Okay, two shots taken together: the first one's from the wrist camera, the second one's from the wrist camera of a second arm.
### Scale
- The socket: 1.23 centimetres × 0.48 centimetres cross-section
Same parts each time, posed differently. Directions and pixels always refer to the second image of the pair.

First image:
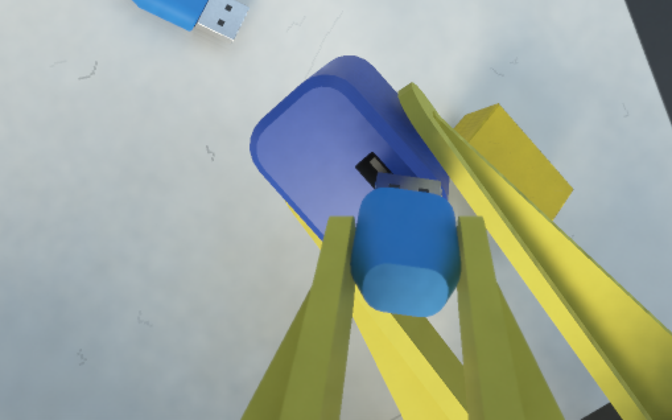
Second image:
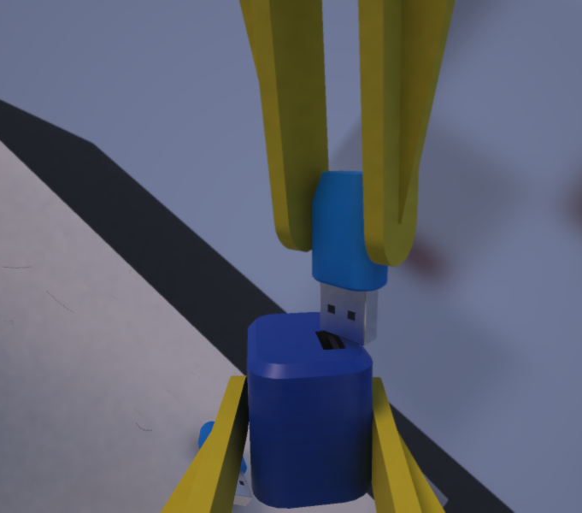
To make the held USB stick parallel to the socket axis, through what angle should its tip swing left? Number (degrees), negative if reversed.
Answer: -1
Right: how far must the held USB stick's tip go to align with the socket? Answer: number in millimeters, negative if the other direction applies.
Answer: -3.8

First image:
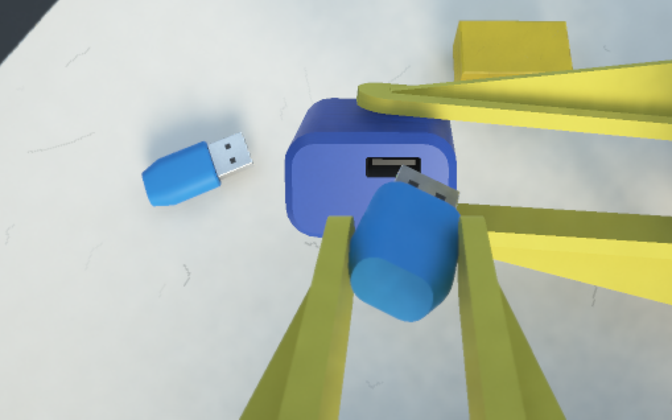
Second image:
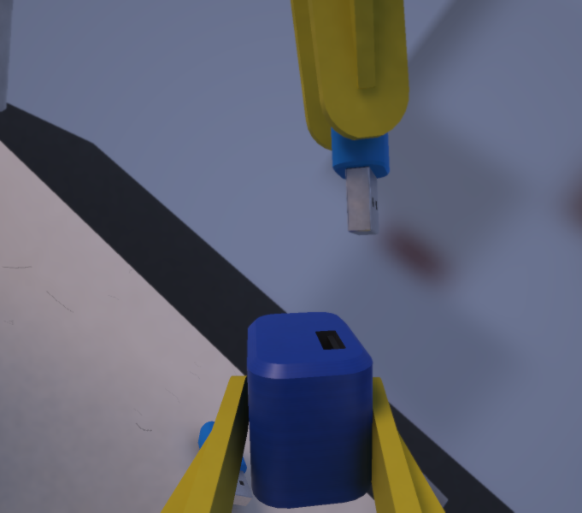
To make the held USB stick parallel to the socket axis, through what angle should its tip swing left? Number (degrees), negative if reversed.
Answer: +2
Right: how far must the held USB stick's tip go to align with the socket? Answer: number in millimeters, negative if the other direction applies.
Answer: -7.3

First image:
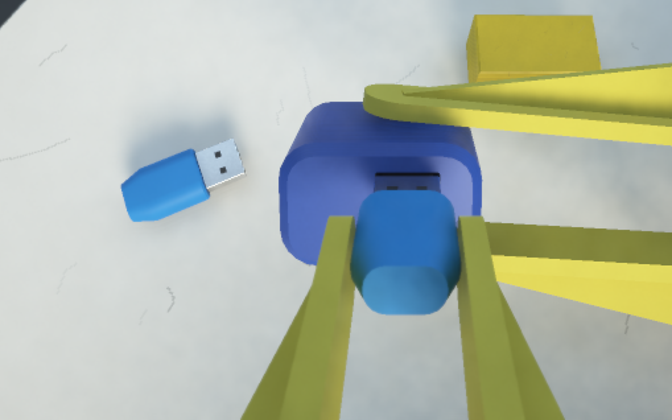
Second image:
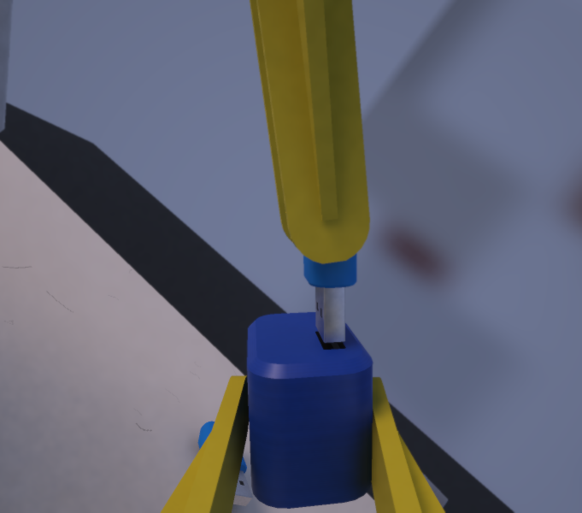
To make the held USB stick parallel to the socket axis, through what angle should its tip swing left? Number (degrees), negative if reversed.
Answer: 0
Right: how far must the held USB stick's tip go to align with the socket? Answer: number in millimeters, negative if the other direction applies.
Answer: 0.0
